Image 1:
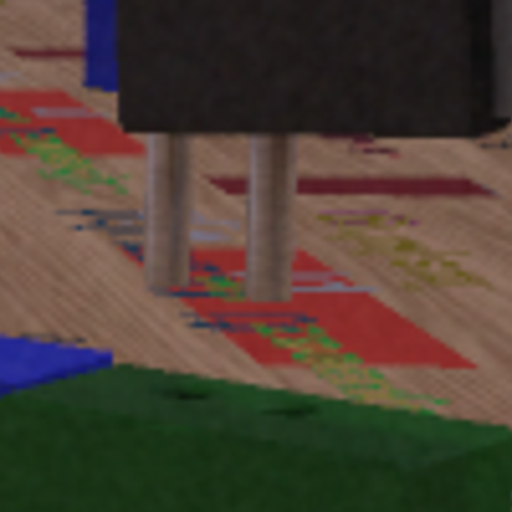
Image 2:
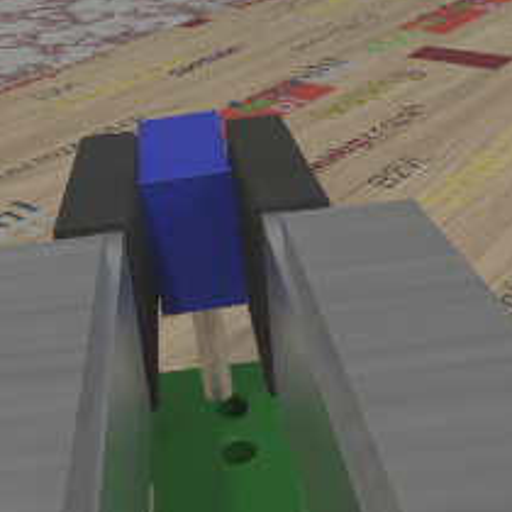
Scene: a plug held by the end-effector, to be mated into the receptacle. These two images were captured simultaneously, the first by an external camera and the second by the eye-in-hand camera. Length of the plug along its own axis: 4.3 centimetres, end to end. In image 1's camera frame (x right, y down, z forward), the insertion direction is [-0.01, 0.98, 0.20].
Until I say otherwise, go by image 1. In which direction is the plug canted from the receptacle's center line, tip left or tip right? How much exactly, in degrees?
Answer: 1° right
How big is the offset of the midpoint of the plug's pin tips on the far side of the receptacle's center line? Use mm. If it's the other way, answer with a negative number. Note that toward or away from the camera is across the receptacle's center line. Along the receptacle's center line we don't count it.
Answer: -1
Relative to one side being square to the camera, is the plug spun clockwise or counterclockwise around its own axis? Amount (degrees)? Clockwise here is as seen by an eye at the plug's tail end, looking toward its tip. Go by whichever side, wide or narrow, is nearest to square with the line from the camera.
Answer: 30° clockwise
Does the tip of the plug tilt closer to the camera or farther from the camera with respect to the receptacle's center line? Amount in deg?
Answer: 2° farther
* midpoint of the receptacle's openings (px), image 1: (235, 399)
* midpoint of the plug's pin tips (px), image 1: (216, 290)
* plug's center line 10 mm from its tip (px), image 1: (219, 195)
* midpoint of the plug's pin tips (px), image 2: (216, 370)
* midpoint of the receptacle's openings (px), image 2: (235, 426)
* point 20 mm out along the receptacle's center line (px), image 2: (226, 335)
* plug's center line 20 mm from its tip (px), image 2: (200, 274)
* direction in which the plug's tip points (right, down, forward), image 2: [0.13, 0.87, 0.48]
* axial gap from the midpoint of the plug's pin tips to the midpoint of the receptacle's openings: 12 mm
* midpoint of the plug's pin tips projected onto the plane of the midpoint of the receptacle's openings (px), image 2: (221, 422)
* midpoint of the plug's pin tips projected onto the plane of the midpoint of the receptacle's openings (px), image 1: (210, 400)
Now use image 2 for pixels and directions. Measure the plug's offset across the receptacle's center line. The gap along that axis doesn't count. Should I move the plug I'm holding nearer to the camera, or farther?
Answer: I should move it nearer.
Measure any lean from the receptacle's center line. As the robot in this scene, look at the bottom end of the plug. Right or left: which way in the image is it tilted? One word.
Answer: right
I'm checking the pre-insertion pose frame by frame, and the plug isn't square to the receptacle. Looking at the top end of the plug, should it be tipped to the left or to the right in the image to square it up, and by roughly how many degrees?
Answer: To the right, about 2°
